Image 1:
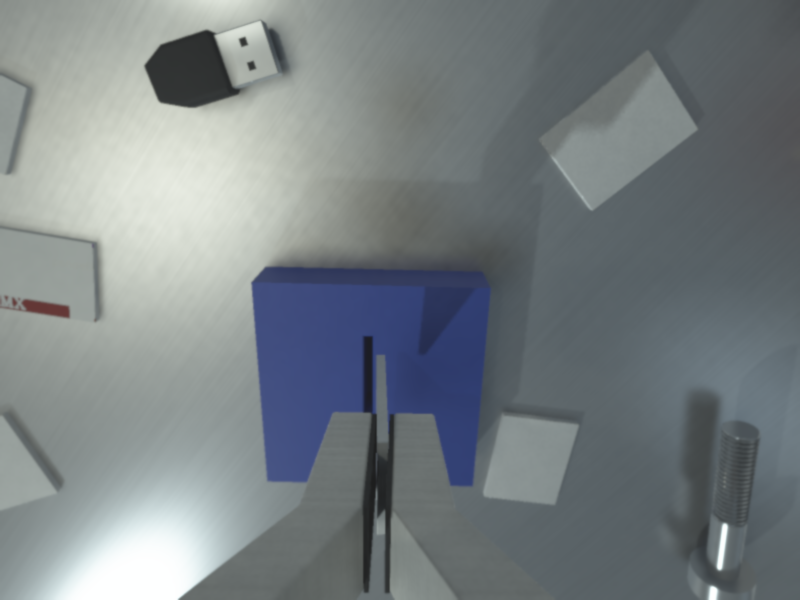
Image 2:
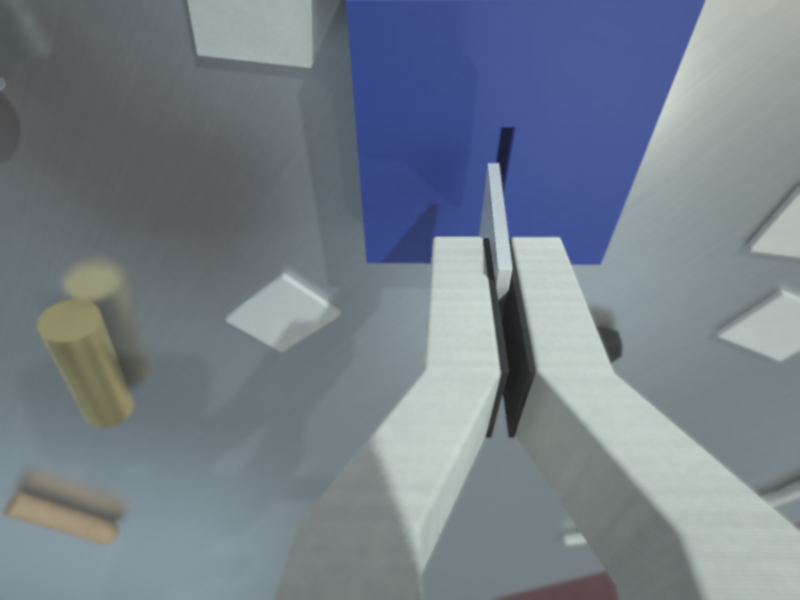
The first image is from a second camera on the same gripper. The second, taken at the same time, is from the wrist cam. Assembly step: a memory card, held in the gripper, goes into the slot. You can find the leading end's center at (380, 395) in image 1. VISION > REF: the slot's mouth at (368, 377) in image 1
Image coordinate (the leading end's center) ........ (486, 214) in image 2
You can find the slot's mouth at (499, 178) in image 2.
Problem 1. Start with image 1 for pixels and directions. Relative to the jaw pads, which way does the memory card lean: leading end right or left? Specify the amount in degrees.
3° left
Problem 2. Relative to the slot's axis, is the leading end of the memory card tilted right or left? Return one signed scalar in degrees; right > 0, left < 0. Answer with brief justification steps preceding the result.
Leading end at (380, 395)
30 mm back along its center line: (382, 483)
If it were straight, that would be at (373, 474)
The difference has a component of 9.4 px right
At about 5.02 px/mm, that's 9.4 / 5.02 = 1.9 mm
Its rear end leans asin(1.9 / 30) = 4° that way, so its leading end points left
Answer: -4
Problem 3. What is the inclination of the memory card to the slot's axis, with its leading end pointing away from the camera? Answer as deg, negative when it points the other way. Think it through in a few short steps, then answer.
If it were straight, the memory card would be seen about 31° from end-on
It's seen about 35° from end-on
Its rear end leans 35 - 31 = 4° away from the camera, so its leading end points toward the camera
Answer: -4
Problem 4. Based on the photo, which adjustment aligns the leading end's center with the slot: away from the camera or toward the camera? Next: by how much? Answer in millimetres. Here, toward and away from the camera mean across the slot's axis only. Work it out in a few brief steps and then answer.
Image 1: leading end at (380, 395), slot at (368, 377)
Image 2: leading end at (486, 214), slot at (499, 178)
Let g be the gap along the axis, d the offset away from image 1's camera, and s the offset to the right in image 1
s ≈ 3.7 mm
In image 1 it looks 4.2 mm out along the axis: 0.48 g + 0.87 d - 0.02 s = 4.2
In image 2 it looks 6.7 mm out along the axis: 0.58 g - 0.76 d - 0.3 s = 6.7
Solving: g = 11.6 mm, d = -1.5 mm
Answer: 1.5 mm away
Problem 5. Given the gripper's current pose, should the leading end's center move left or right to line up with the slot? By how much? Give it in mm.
3.7 mm left
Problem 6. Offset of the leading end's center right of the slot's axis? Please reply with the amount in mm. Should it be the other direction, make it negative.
3.7
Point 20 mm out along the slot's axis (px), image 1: (362, 417)
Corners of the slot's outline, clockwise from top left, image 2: (501, 128), (513, 128), (497, 221), (487, 221)
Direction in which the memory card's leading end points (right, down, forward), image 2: [0.08, -0.69, 0.72]
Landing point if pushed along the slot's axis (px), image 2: (481, 182)
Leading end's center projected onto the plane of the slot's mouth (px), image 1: (382, 373)
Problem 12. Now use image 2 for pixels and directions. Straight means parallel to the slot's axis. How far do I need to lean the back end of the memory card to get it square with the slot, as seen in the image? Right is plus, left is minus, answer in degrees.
2°
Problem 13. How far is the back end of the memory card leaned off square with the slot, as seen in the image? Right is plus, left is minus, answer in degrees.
-2°
